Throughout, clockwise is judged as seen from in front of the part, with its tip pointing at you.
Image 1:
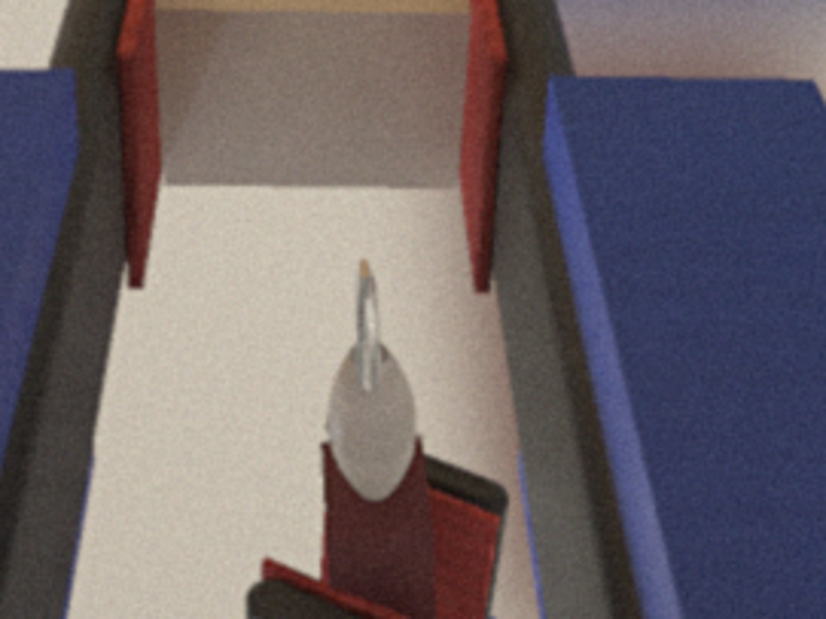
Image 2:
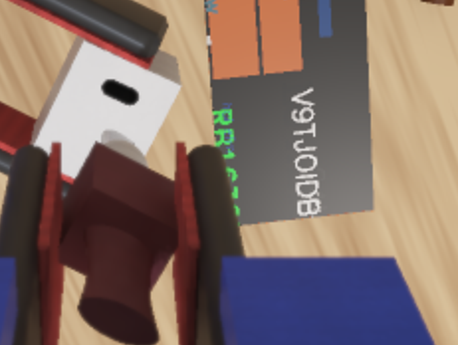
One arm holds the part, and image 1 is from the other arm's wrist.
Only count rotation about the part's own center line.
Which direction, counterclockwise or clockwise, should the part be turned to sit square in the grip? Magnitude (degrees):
28° clockwise

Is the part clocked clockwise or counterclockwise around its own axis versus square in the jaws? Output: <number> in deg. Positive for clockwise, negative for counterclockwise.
-28
